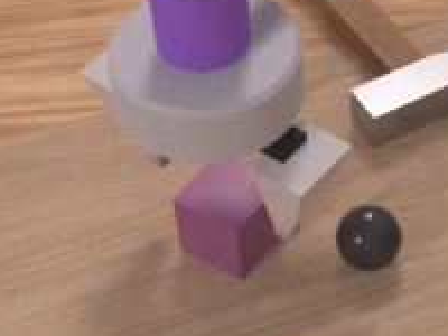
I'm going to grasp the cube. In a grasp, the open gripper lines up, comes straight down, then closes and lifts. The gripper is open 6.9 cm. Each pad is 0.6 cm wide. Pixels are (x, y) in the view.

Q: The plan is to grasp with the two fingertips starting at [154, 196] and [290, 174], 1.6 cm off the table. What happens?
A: It slips out as the fingers close.
